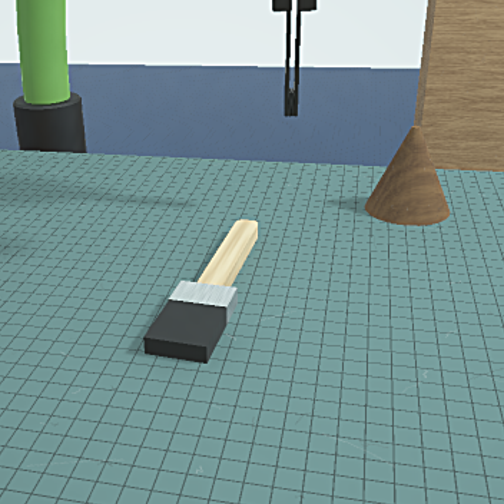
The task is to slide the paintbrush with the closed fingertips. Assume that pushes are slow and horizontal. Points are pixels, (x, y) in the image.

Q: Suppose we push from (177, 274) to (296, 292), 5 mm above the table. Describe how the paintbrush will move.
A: It slides, and turns clockwise by about 45° (seen from above).
